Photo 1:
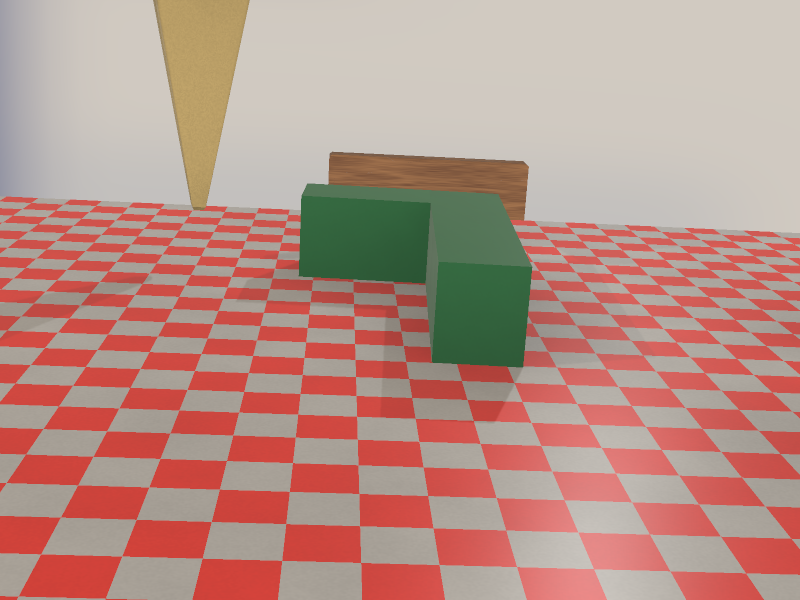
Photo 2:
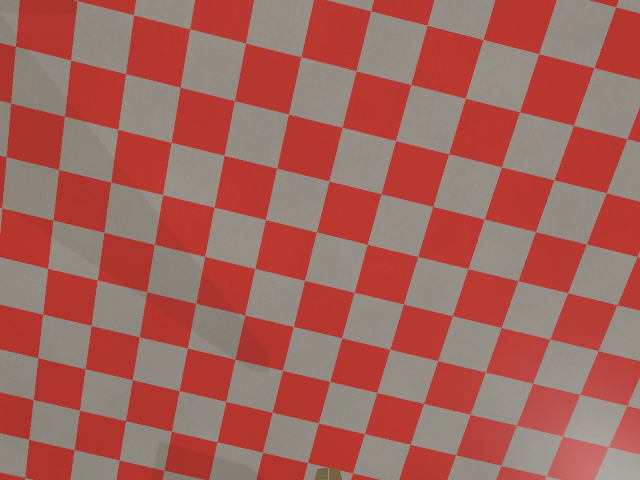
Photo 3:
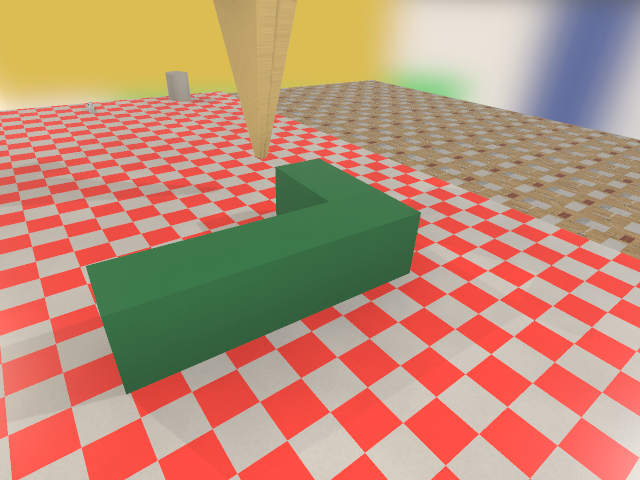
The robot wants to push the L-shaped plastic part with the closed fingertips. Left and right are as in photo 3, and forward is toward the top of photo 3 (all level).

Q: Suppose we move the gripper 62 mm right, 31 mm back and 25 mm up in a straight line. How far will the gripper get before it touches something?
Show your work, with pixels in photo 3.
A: Path of the gripper's tip: (261, 157) to (378, 134)
Height above the table: 20 mm to 45 mm
Nothing is in the way.
Answer: All the way
